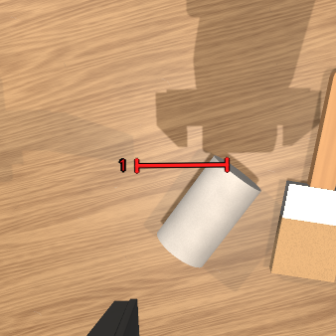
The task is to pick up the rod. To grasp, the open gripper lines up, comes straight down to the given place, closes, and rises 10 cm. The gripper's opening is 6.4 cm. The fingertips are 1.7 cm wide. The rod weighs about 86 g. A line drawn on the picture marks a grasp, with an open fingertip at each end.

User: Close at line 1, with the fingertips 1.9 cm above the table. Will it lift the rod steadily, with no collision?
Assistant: No
